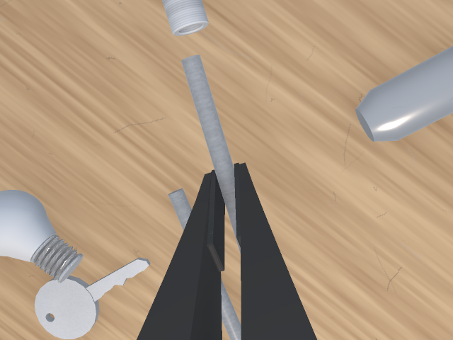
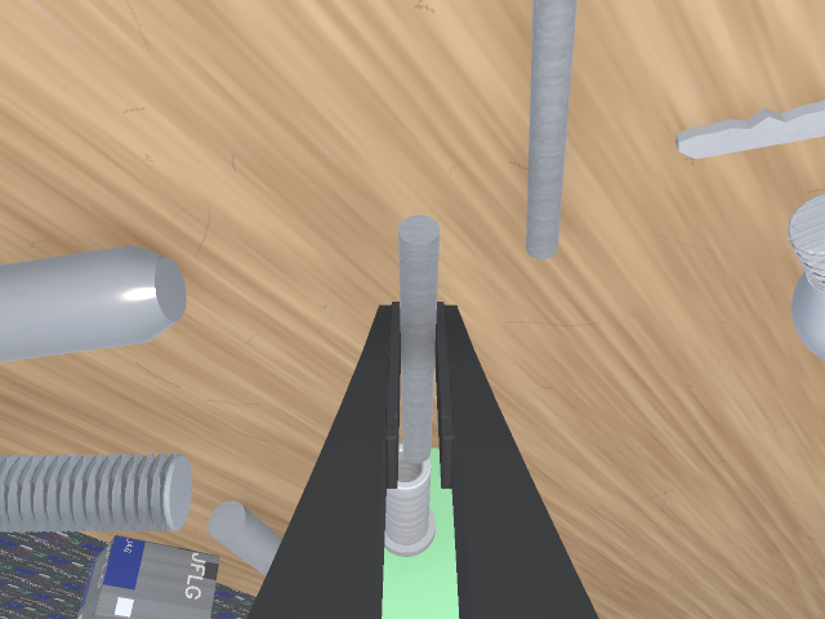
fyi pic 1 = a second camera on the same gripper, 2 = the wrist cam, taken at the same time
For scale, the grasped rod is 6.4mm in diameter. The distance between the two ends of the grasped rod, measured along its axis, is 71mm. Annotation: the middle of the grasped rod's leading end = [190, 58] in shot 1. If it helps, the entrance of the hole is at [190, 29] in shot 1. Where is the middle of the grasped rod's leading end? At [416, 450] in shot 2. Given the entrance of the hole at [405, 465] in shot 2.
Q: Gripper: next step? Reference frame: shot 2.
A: Move the grasped rod 2.7 mm to the left and 0.8 mm further from the camera. Then guide it straight in.

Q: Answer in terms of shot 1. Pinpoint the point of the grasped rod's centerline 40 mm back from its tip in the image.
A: [226, 176]

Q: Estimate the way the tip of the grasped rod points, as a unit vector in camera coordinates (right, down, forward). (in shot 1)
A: [-0.29, -0.95, -0.10]

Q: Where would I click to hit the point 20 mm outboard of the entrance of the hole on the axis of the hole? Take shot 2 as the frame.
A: [404, 422]

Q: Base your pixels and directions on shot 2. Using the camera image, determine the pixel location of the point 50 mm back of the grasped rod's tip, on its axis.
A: [418, 315]

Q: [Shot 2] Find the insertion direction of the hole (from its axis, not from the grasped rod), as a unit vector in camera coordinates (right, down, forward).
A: [0.00, 0.62, 0.78]

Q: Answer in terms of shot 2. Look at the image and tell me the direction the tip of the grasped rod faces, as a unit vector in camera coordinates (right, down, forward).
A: [0.00, 0.62, 0.78]

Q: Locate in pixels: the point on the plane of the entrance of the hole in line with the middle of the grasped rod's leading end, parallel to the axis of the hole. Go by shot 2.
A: [416, 468]

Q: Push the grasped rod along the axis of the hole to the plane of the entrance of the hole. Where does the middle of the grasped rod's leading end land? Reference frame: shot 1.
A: [182, 31]

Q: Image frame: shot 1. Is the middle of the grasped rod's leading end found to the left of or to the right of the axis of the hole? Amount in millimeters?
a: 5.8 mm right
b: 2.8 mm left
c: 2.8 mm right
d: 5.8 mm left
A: b

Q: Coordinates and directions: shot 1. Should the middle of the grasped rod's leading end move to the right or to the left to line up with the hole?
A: Right
